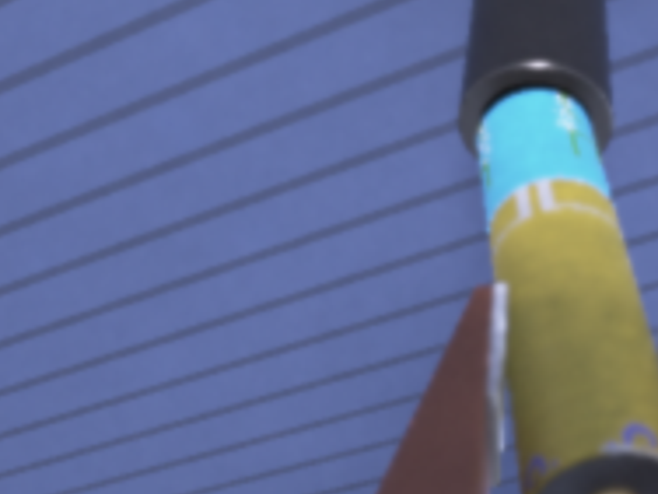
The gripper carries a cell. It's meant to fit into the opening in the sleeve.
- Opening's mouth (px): (535, 126)
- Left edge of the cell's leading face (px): (477, 140)
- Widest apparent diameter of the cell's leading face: 113 px
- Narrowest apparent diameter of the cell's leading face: 90 px
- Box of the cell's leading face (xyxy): [477, 90, 589, 181]
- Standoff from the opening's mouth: 5.9 mm
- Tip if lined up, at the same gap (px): (534, 150)
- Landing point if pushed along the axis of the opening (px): (534, 113)
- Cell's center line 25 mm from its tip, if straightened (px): (530, 256)

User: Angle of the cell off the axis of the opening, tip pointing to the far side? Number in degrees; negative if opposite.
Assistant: +6

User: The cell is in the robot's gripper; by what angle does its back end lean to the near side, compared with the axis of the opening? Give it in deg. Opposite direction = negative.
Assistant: +6

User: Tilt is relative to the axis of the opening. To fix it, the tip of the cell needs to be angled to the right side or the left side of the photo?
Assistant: It needs to be angled to the right side.

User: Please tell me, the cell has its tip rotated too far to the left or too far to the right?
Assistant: Too far to the left.

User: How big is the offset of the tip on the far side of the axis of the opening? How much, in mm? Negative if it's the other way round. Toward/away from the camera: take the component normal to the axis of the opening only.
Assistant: -2.8
